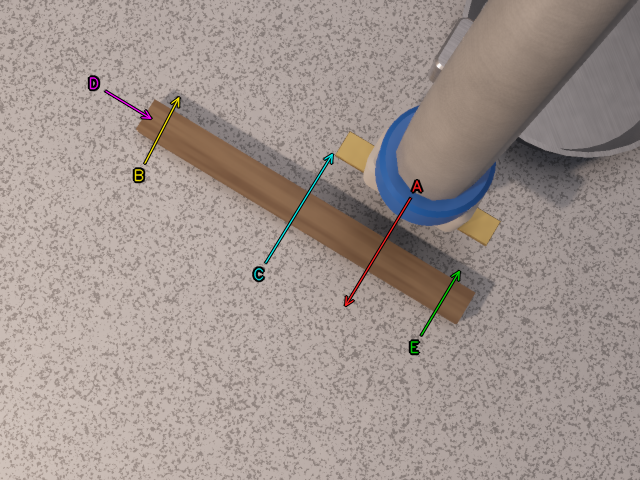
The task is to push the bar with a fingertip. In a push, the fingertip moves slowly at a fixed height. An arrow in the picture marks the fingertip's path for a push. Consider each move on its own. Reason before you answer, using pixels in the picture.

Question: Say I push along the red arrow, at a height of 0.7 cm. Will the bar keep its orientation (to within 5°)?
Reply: Center of mass: [304, 211]
Path: [410, 198] to [345, 305]
Looking along the push, its line passes 5.7 cm left of the center of mass.
Pushing on the left turns it clockwise.
Answer: No

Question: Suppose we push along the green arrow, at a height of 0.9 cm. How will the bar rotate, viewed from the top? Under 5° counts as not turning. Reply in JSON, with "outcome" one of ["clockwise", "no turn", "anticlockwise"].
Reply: Center of mass: [304, 211]
Path: [421, 335] to [459, 271]
Looking along the push, its line passes 11.2 cm right of the center of mass.
Pushing on the right turns it counterclockwise.
Answer: {"outcome": "anticlockwise"}
